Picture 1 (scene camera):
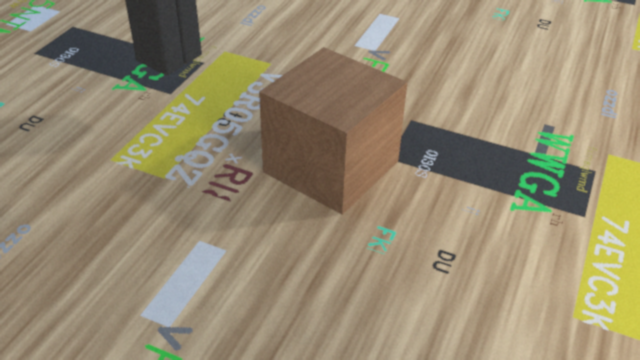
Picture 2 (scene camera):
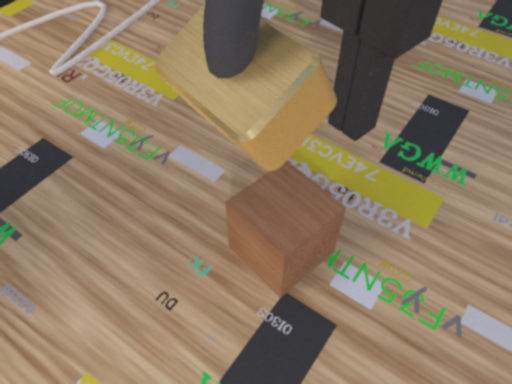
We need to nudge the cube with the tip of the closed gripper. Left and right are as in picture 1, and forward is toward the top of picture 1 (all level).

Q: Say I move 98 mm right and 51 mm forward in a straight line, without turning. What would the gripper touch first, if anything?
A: Nothing
